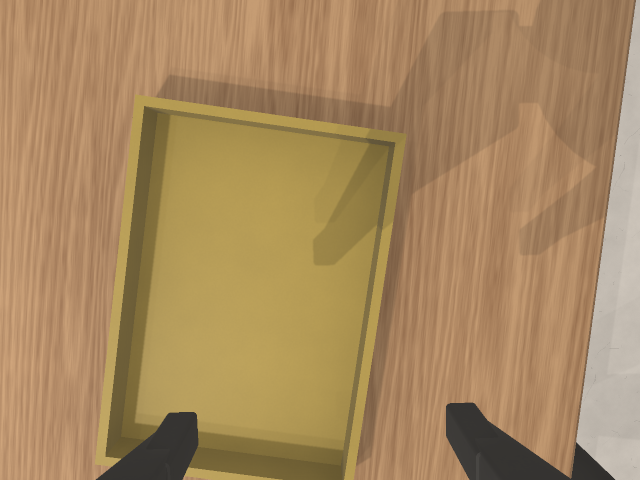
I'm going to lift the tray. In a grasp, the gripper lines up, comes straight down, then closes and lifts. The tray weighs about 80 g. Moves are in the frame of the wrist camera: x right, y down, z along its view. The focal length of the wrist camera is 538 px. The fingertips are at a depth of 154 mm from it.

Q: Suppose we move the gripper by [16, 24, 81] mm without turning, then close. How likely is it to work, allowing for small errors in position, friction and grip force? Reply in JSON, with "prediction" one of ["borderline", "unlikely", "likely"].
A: {"prediction": "likely"}

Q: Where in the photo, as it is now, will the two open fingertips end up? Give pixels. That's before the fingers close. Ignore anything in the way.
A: [276, 420] and [438, 414]

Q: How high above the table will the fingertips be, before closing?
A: 14 mm
